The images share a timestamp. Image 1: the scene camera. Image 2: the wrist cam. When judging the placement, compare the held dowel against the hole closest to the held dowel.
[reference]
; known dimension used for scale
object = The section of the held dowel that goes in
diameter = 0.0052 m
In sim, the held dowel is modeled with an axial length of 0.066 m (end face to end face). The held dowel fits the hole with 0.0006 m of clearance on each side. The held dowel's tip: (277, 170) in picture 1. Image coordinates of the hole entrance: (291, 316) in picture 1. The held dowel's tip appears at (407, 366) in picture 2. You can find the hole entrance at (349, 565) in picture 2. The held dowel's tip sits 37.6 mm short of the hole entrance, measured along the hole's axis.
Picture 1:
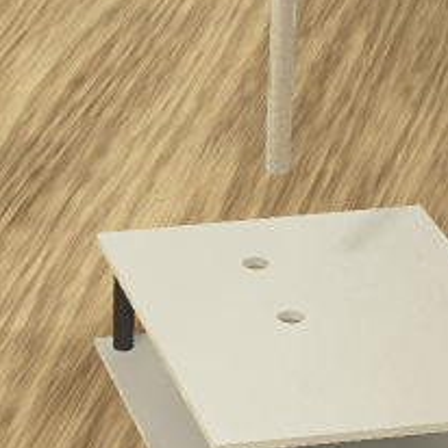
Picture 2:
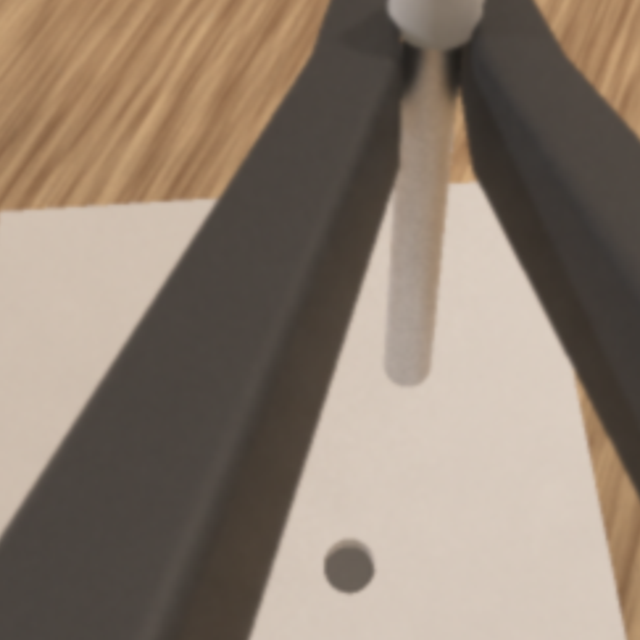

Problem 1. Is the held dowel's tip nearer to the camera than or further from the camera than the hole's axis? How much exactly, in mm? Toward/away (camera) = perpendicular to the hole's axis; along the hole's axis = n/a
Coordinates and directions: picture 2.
further, 5 mm
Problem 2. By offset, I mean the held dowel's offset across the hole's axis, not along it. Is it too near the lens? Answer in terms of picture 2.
No
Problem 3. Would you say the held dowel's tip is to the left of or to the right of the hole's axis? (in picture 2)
right
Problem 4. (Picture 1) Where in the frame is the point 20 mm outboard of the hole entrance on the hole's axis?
(294, 234)
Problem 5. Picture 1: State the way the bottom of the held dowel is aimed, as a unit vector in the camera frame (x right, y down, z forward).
[0.02, 0.91, 0.41]
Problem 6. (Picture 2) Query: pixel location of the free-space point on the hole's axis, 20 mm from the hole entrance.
(352, 488)
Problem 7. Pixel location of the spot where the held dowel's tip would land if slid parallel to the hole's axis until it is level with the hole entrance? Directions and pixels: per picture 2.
(394, 523)
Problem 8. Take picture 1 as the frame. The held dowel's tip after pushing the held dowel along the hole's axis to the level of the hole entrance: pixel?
(270, 328)
